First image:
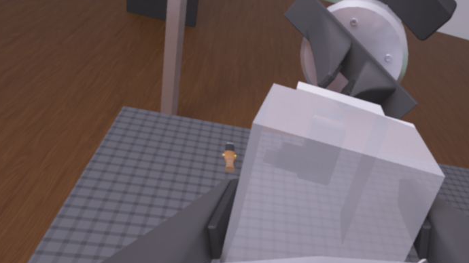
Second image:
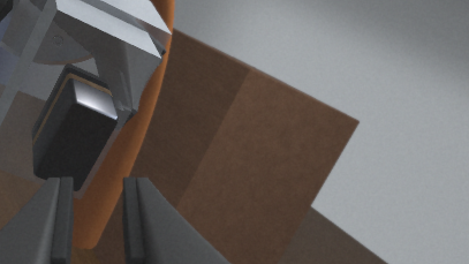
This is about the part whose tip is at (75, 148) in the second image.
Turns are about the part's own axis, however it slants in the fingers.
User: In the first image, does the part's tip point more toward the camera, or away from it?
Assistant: away

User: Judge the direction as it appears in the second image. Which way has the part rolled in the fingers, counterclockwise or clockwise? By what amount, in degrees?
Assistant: counterclockwise, 16°
